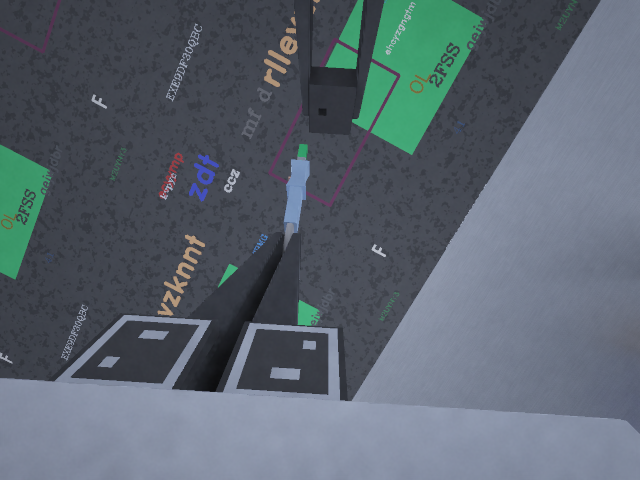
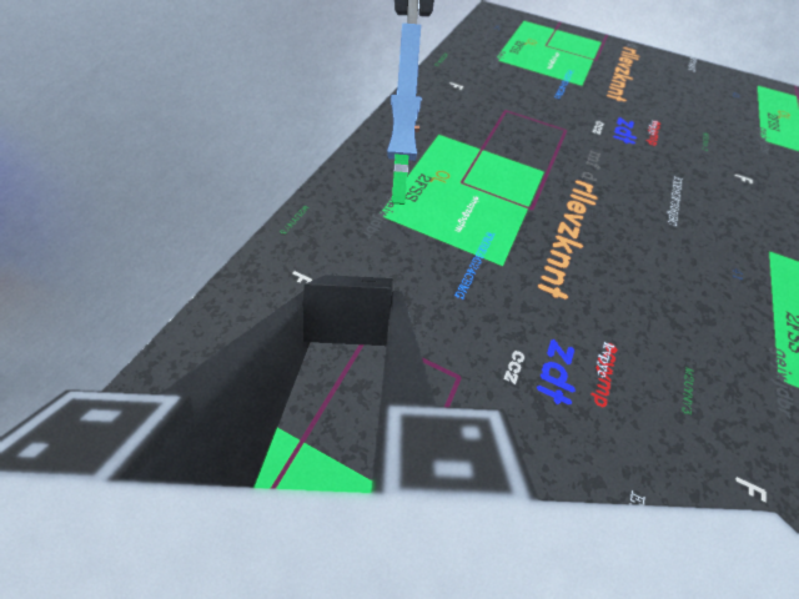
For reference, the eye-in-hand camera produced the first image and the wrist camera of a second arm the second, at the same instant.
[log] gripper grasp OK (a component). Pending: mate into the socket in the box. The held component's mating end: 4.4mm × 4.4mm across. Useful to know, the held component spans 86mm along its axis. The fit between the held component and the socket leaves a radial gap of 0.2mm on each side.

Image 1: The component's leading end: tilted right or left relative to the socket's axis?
right

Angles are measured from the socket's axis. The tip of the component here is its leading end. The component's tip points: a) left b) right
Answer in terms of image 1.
b
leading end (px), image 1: (303, 147)
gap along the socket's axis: 26 mm
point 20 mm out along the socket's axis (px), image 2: (371, 220)
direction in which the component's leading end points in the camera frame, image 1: [0.08, -0.85, 0.51]
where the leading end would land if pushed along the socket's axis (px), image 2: (394, 281)
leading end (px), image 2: (398, 203)

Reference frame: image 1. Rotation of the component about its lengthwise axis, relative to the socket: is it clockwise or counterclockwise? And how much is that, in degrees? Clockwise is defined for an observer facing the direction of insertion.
Unclear from this view: somewhere between 29.0° clockwise and 7.0° counterclockwise. I'd look again from closer, or from another side.
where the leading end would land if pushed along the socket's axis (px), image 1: (307, 116)
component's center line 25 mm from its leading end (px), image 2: (404, 124)

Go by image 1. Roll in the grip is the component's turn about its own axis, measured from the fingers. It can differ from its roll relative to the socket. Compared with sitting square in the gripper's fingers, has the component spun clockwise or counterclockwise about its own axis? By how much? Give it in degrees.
Unclear from this view: somewhere between 28.0° clockwise and 7.0° counterclockwise. A closer look or another angle would help.
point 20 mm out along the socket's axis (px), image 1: (320, 135)
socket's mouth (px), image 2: (368, 281)

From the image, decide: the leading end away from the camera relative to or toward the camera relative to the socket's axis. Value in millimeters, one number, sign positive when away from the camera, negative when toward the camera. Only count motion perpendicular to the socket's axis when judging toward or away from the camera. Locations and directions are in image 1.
4
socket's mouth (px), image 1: (322, 112)
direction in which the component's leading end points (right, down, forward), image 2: [-0.08, 0.99, 0.14]
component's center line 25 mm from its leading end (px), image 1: (298, 181)
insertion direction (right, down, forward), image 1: [0.06, -0.86, 0.51]

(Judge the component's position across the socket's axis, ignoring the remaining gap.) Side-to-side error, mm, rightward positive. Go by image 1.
-8 mm

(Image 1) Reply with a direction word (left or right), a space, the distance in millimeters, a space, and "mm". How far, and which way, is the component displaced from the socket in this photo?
left 8 mm

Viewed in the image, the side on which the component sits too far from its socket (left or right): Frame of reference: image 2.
Right
